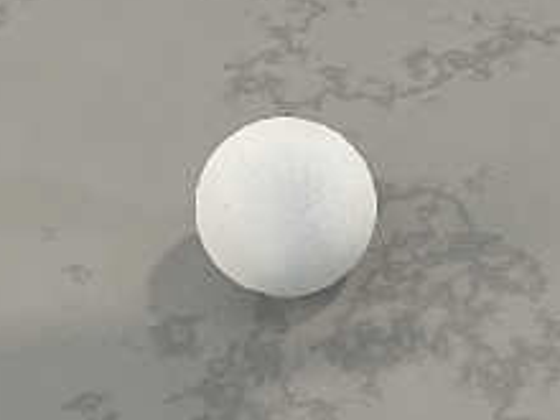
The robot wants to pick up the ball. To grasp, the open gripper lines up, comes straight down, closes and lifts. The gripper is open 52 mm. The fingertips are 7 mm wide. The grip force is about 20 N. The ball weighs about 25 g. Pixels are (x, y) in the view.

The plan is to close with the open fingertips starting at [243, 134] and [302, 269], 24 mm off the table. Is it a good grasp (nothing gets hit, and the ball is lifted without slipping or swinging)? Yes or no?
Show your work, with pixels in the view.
Way in: clear.
The fingers overlap it by 19 mm from their tips.
Width at the pads: 42 mm
Once gripped, the pads press on it about 10° from head-on.
Weight: about 25 g
Center of mass: [286, 207], 3 mm horizontally from the middle of where it's gripped
The pads can hold that.
Answer: Yes
